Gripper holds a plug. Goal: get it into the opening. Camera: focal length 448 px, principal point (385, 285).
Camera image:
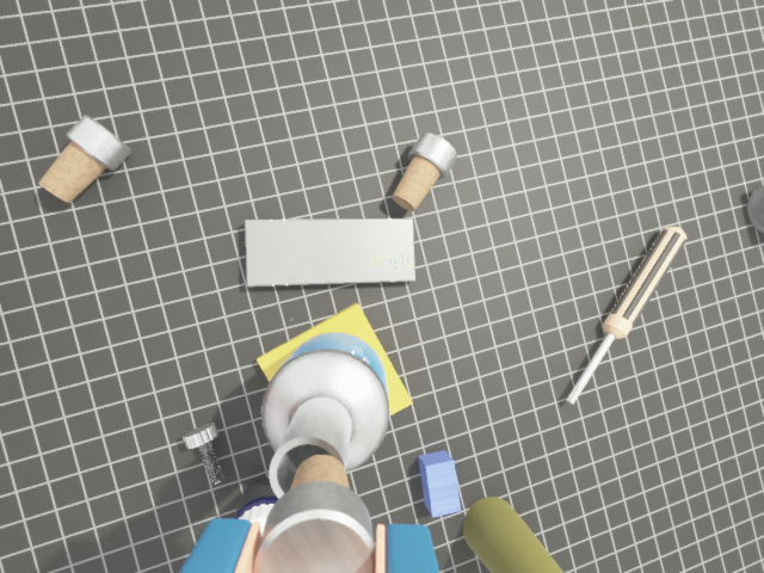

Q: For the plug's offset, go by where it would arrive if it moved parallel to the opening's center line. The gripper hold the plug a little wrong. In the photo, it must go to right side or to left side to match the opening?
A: Left side

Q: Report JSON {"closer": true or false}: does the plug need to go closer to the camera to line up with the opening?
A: {"closer": false}

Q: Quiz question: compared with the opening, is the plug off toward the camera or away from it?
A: Toward it

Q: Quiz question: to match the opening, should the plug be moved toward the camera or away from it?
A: Away from it

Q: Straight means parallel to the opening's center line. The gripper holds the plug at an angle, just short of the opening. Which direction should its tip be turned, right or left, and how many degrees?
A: Right, 5 degrees

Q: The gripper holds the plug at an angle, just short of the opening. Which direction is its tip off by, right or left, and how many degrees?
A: Left, 5 degrees

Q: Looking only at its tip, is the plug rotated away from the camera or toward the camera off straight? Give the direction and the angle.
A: Away from the camera, 2°

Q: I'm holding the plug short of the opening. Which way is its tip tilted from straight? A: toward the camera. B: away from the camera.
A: B
